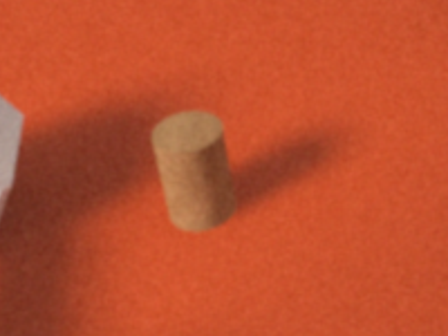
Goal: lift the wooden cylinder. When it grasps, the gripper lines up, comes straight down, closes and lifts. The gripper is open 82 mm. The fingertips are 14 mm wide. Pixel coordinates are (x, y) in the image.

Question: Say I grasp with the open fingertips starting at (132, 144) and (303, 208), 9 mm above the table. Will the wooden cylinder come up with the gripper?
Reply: Yes.
